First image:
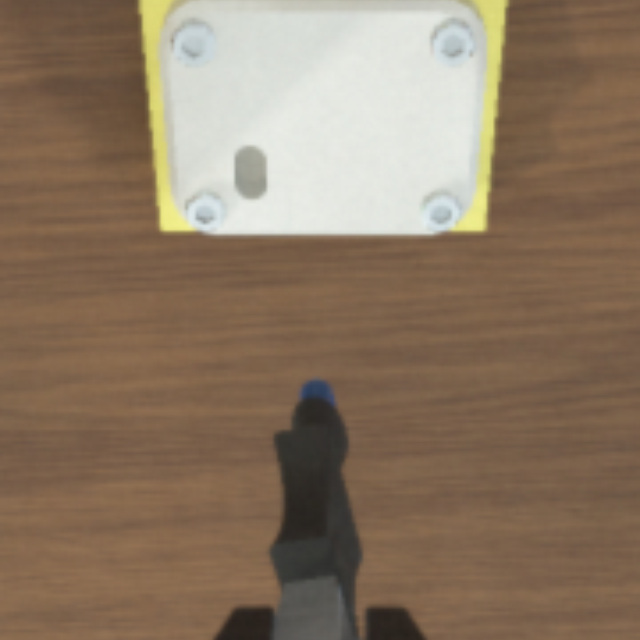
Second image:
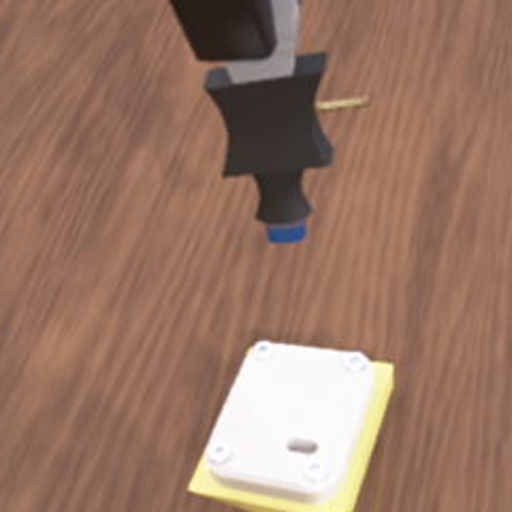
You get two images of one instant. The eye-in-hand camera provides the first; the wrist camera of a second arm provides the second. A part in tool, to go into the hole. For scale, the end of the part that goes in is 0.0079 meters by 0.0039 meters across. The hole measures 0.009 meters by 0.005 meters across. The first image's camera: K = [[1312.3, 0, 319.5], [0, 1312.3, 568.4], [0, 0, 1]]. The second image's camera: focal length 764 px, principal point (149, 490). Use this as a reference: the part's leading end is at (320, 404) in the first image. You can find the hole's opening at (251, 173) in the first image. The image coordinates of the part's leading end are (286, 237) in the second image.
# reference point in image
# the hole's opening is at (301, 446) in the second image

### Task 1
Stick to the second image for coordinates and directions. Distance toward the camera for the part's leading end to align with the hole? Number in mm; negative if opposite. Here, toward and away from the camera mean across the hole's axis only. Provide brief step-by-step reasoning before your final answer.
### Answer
The second image: tip at (286, 237), hole at (301, 446)
The first image: tip at (320, 404), hole at (251, 173)
Let g be the gap along the axis, d the offset away from the second image's camera, and s the offset to the right in the second image
s ≈ 4.1 mm
In the second image it looks 43.1 mm out along the axis: 0.59 g + 0.81 d - 0.01 s = 43.1
In the first image it looks 25.8 mm out along the axis: 0.45 g - 0.45 d + 0.77 s = 25.8
Solving: g = 59.9 mm, d = 9.6 mm
Answer: 9.6

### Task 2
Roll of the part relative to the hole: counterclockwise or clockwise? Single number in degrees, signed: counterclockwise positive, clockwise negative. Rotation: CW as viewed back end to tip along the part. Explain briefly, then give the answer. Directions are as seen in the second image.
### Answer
Across its tip, its midline runs from (268, 238) to (306, 235)
Matched to the hole, that would run from (268, 235) to (305, 238)
So it's rolled about 12° counterclockwise
Answer: 12

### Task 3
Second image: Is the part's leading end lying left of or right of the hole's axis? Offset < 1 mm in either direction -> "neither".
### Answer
Right
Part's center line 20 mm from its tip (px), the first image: (320, 514)
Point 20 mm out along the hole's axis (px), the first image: (245, 239)
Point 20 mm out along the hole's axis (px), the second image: (293, 397)
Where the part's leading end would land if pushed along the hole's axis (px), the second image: (313, 414)
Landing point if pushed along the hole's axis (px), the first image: (320, 172)
